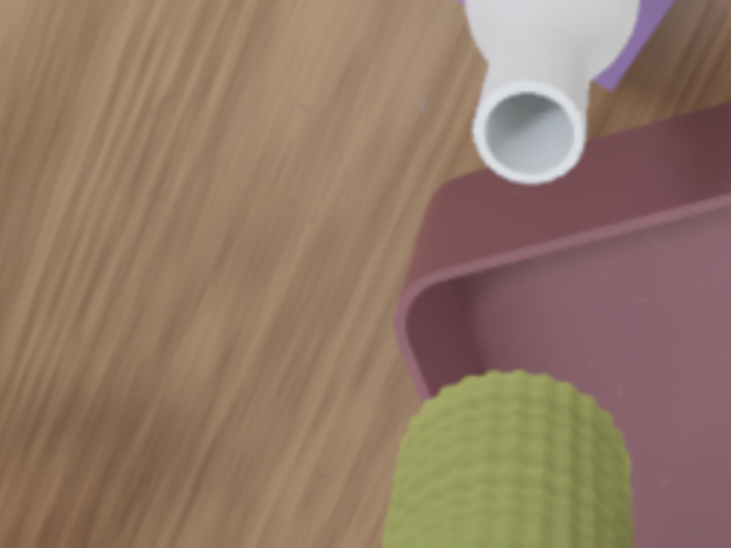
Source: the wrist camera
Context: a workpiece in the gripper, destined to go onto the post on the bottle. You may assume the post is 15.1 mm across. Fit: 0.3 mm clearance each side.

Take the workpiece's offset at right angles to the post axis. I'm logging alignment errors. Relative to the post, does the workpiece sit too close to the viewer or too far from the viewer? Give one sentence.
It sits too close to the viewer.

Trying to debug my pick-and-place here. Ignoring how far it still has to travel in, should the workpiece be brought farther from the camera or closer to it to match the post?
Farther

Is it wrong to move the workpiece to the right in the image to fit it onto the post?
Yes
